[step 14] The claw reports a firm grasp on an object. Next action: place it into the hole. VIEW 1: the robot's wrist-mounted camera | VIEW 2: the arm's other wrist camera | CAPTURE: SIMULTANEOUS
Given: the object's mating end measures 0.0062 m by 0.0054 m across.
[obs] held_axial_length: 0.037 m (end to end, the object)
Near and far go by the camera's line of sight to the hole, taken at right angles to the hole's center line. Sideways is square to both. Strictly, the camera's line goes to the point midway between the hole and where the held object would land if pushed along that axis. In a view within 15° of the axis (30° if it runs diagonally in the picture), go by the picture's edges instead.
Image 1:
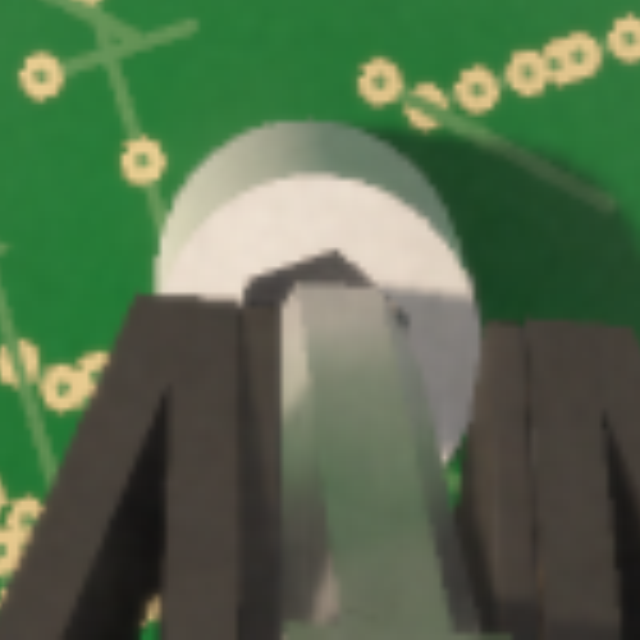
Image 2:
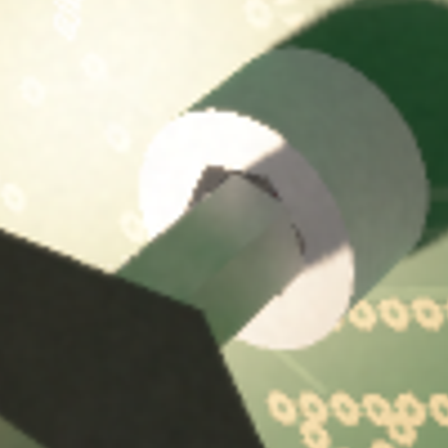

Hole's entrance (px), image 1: (318, 347)
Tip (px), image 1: (336, 359)
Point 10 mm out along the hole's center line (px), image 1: (331, 439)
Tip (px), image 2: (254, 231)
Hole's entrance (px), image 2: (243, 229)
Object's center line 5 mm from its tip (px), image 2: (203, 276)
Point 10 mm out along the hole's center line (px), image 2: (139, 321)
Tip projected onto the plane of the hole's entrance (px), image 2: (255, 230)
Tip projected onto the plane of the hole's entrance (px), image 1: (335, 358)
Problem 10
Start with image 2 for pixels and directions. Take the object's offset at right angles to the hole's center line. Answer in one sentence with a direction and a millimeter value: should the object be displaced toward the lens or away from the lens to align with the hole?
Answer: It should be displaced 0.6 mm away from the lens.
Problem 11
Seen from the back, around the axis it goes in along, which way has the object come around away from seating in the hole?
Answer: Clockwise
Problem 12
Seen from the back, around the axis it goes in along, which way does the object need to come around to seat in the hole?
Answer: Counterclockwise
